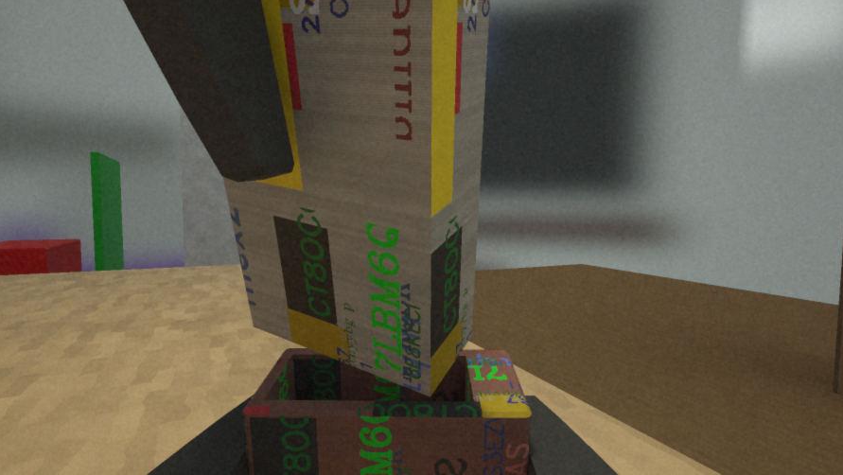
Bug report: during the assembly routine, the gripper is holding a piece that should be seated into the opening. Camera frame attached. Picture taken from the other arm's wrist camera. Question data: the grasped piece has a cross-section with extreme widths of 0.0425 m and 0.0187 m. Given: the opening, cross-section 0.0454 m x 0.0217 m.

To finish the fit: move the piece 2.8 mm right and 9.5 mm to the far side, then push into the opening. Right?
Not yet. Swing the piece's rear end 2 deg right and 14 deg to the far side, pivoting on its leading end. Twist it 27 deg counterclockwise, as seen from its rear end. Then make that move, and guide it straight in.
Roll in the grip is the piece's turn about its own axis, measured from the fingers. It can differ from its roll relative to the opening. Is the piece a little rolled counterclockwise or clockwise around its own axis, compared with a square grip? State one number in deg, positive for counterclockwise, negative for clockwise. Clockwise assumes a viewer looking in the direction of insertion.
1
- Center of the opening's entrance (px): (374, 375)
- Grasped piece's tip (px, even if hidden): (360, 334)
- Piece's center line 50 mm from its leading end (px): (341, 87)
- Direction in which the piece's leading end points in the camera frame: [0.01, 0.90, 0.43]
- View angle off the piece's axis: 52 deg
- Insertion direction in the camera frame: [0.00, 0.98, 0.20]
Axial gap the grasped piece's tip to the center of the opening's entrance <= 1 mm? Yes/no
No
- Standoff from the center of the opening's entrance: 14.8 mm
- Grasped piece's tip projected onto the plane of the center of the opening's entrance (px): (362, 398)
